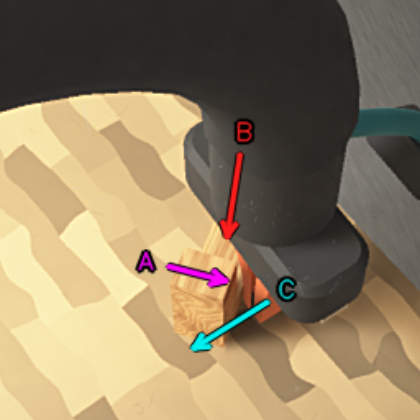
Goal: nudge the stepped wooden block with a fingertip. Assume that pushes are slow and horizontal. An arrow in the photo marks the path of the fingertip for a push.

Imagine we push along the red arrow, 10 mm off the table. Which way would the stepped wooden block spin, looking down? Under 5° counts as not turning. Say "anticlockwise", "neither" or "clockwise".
neither
